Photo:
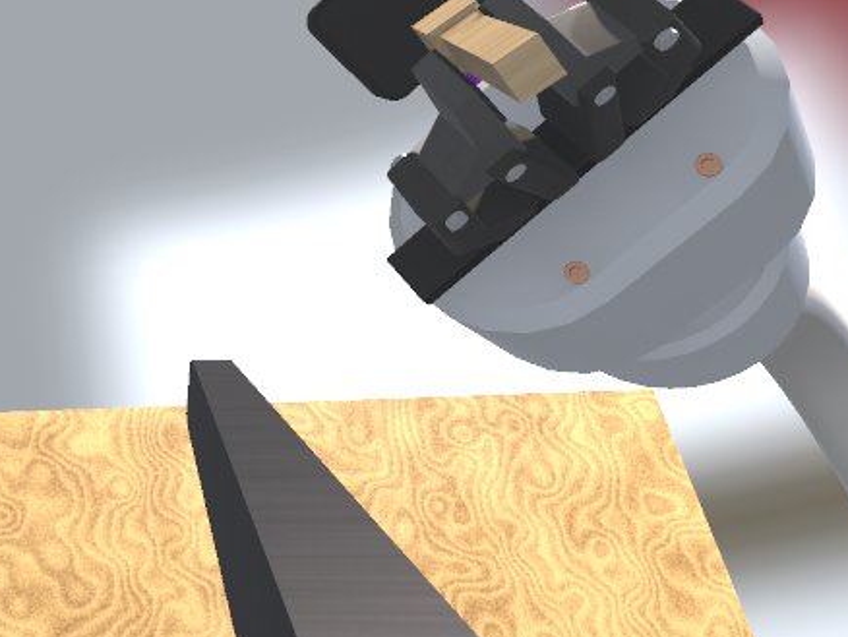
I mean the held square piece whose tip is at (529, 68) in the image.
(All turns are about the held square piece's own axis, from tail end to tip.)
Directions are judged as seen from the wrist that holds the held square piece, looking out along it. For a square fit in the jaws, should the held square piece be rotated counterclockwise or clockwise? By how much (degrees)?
Clockwise, 9°
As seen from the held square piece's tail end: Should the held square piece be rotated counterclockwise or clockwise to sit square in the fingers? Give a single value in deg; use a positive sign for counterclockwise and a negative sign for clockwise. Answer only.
-9
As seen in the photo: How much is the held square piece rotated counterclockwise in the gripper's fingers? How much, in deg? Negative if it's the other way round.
-9
